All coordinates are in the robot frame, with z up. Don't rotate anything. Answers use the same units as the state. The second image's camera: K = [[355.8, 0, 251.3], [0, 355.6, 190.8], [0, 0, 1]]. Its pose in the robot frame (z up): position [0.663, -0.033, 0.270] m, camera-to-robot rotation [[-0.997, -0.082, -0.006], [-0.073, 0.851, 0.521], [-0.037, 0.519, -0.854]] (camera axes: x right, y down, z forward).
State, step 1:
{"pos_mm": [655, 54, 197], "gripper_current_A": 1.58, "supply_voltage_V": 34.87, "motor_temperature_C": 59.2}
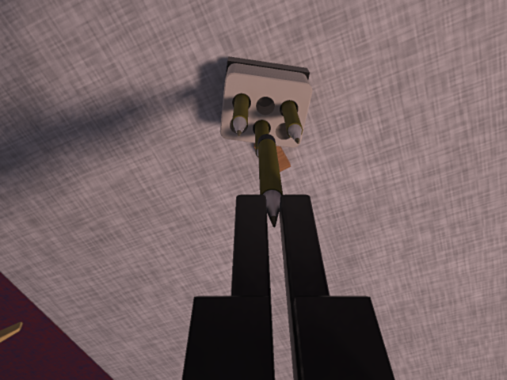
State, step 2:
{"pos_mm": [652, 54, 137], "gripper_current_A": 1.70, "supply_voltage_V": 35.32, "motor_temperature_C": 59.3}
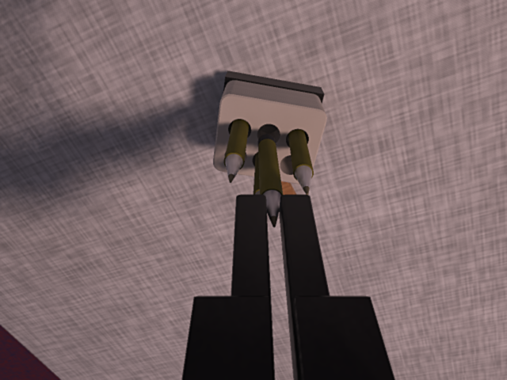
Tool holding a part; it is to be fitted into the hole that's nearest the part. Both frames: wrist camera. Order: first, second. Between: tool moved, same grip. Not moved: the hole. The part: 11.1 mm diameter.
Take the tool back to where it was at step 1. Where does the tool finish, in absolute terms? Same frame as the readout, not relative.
[655, 54, 197]
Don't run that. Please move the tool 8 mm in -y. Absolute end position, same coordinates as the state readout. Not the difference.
[652, 46, 137]
